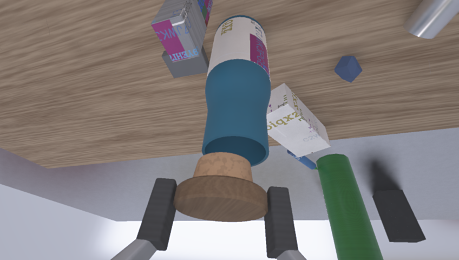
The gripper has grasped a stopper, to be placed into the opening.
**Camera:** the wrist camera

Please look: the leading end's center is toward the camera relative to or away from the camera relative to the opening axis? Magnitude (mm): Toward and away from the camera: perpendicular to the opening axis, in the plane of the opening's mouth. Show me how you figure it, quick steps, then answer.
Leading end at [224, 165], opening at [235, 153]
Gap along the axis ≈ 4.6 mm
Pushed straight in, it lands at [224, 158]
Its miss has a component of 5.6 px away from the camera
Scale that way ≈ 0.89 px/mm
Offset = 5.6 / 0.89 = 6.3 mm
Final answer: 6.3 mm away

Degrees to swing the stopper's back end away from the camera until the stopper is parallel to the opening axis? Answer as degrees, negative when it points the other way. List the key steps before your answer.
If it were straight, the stopper would be seen about 64° from end-on
It's seen about 64° from end-on
Its back end leans 64 - 64 = 0°
Final answer: 0

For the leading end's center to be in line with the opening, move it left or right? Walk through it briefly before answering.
Leading end at [224, 165], opening at [235, 153]
Gap along the axis ≈ 4.6 mm
Pushed straight in, it lands at [224, 158]
Its miss has a component of 10.1 px left
Scale that way ≈ 1.81 px/mm
Offset = 10.1 / 1.81 = 5.6 mm
Final answer: Right
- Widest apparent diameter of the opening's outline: 61 px
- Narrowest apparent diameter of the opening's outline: 31 px
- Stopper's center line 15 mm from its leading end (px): [221, 192]
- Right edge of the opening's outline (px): [265, 155]
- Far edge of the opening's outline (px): [233, 167]
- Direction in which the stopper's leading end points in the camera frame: [0.06, -0.80, 0.60]
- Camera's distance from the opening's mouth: 10.6 cm
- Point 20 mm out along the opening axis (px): [233, 190]
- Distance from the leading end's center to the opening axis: 8.4 mm
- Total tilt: 0°
